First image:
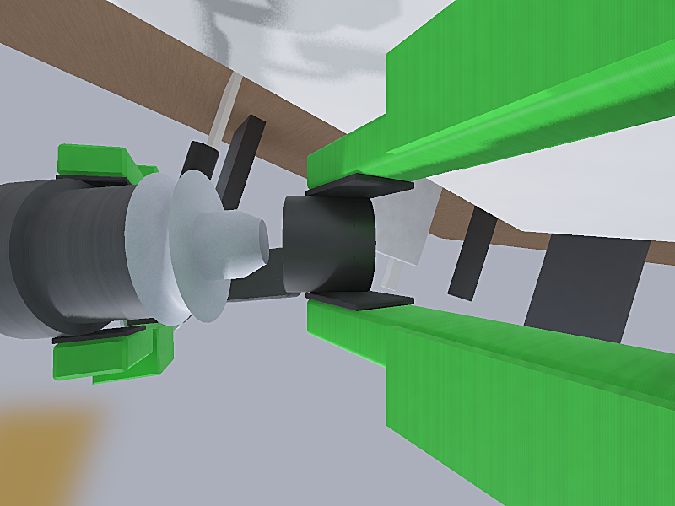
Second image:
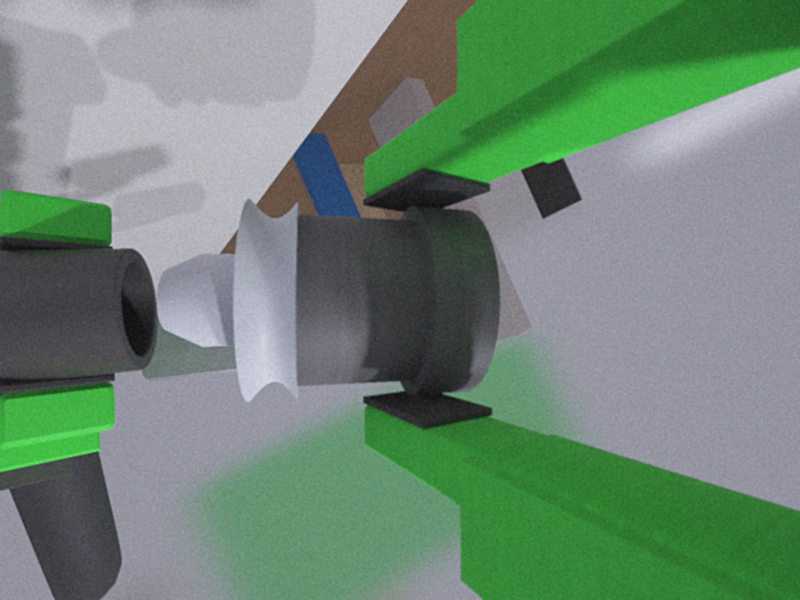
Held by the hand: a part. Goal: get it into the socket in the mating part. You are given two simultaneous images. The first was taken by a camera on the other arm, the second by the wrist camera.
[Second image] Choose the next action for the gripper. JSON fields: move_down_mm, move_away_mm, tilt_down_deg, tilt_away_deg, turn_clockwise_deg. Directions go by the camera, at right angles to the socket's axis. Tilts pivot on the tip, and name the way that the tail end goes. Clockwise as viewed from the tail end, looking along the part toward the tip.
{"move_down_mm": 2.1, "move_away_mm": 6.3, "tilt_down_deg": -4, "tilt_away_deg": 5, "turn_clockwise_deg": 0}
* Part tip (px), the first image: (264,241)
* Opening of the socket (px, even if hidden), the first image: (286,244)
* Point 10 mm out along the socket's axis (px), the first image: (258,244)
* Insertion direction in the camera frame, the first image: [1.00, 0.00, 0.08]
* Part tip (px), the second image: (168,299)
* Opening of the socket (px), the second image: (140,309)
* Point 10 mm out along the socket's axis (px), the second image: (179,306)
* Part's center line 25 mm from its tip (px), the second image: (264,300)
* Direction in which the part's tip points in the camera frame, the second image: [-0.97, 0.00, -0.23]
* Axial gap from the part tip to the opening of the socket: 8.8 mm
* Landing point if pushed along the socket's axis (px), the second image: (131,302)
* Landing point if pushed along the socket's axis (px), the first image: (287,242)
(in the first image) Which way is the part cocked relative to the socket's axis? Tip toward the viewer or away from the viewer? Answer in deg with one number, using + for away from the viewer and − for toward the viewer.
-4
